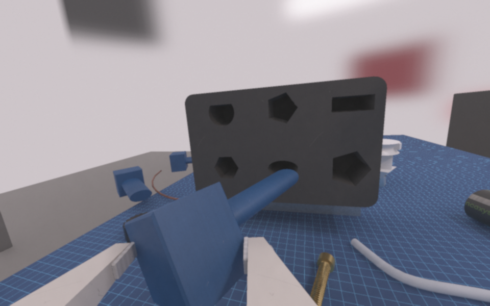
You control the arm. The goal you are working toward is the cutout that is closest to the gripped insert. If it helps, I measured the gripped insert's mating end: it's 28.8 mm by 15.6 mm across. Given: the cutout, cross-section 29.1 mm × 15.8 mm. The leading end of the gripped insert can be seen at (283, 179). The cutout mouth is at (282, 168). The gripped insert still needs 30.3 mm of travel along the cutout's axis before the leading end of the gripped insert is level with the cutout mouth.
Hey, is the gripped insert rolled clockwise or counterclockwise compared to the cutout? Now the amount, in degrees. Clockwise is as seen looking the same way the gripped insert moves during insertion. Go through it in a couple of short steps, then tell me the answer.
Across its tip, its midline runs from (279, 170) to (287, 187)
Matched to the cutout, that would run from (283, 170) to (283, 187)
So it's rolled about 26° counterclockwise
Answer: counterclockwise, 26°

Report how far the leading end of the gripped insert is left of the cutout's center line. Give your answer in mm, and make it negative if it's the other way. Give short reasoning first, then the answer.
Tip at (283, 179), cutout at (282, 168)
Gap along the axis ≈ 30.3 mm
Pushed straight in, it lands at (285, 168)
Its miss has a component of 2.5 px right
Scale that way ≈ 1.05 px/mm
Offset = 2.5 / 1.05 = 2.4 mm
Answer: -2.4

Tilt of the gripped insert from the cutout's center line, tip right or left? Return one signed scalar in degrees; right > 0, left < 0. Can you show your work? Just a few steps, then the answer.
Tip at (283, 179)
50 mm back along its center line: (244, 204)
If it were straight, that would be at (277, 208)
The difference has a component of 34.1 px left
At about 1.66 px/mm, that's 34.1 / 1.66 = 20.5 mm
Its tail end leans asin(20.5 / 50) = 24° that way, so its tip points right
Answer: +24

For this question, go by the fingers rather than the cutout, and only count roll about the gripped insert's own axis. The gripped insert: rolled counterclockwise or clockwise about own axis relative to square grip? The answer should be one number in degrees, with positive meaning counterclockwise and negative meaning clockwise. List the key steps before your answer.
Across its tip, its midline runs from (279, 170) to (287, 187)
Square in the fingers, that would run from (283, 170) to (283, 187)
So it's rolled about 26° counterclockwise
Answer: +26

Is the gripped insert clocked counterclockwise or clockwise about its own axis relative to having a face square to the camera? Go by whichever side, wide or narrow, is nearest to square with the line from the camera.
clockwise

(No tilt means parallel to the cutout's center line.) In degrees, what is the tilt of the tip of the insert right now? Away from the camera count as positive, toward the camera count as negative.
-7°

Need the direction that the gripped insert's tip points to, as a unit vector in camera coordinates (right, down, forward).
[0.64, -0.22, 0.74]

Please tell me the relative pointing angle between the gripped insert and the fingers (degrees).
39°

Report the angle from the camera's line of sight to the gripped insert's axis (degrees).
36°

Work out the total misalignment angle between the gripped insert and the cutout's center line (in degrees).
25°
